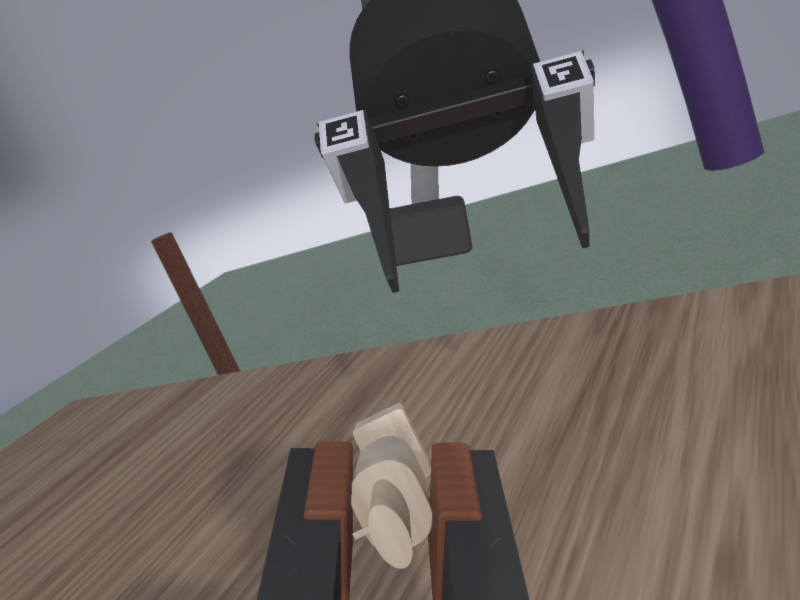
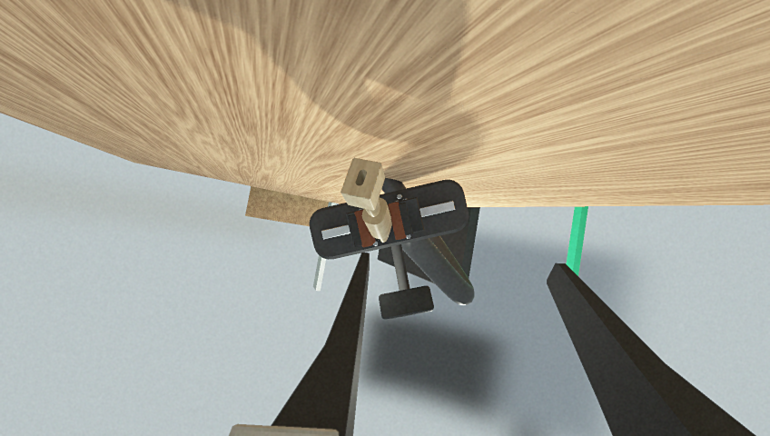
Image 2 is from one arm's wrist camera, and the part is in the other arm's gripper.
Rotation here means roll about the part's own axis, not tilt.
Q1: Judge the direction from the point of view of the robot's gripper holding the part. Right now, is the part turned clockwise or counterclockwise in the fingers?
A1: counterclockwise
